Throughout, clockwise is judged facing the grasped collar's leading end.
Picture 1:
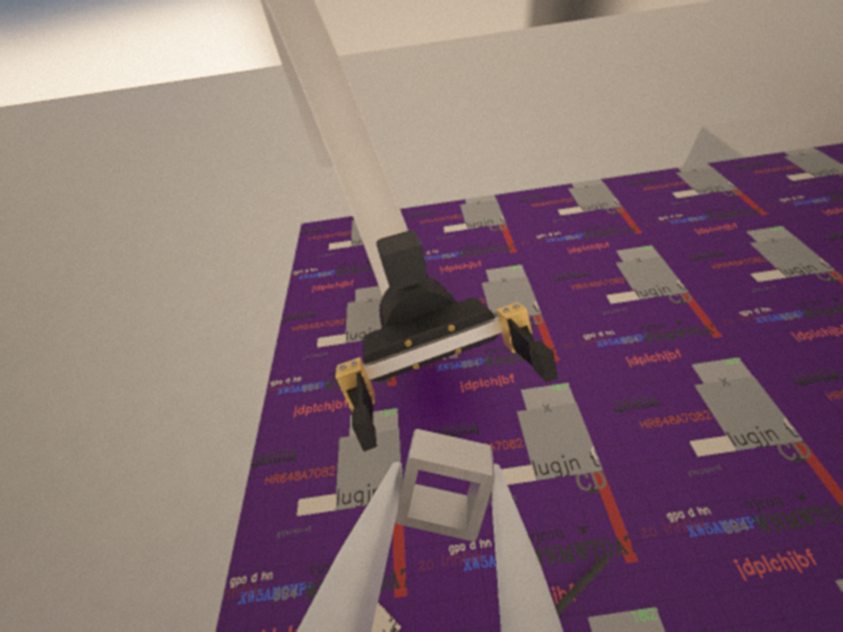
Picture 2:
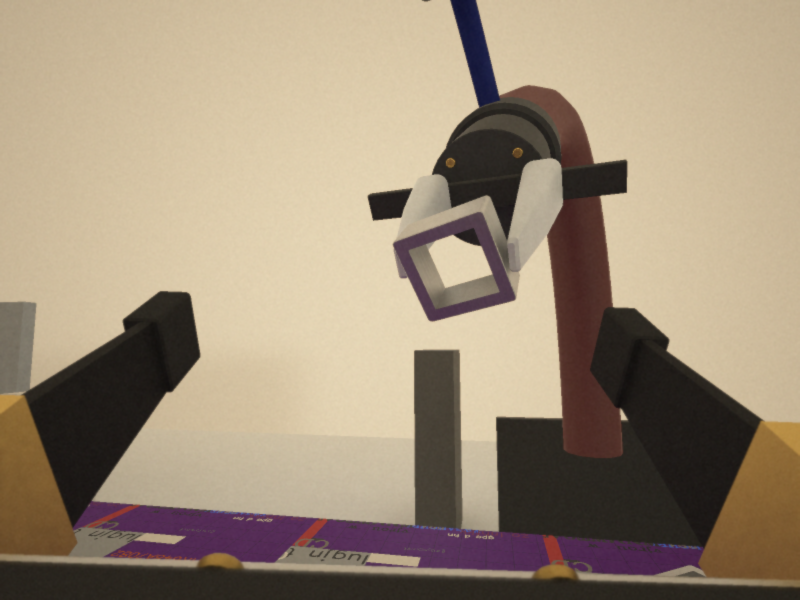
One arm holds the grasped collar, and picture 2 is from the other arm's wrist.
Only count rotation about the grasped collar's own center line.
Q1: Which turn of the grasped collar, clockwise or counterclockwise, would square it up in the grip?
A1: clockwise
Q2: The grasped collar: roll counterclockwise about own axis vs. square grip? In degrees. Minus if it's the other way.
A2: 14
